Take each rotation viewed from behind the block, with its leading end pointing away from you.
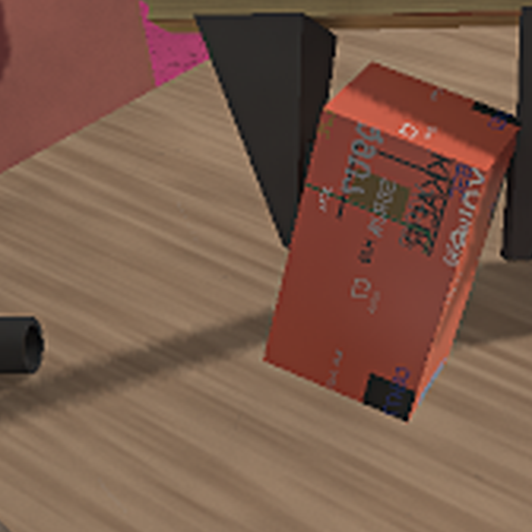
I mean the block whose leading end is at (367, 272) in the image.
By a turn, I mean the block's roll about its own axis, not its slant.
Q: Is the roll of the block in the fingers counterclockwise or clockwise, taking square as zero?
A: Counterclockwise
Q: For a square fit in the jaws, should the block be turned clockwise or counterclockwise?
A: Clockwise
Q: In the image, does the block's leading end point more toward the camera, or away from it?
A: Toward
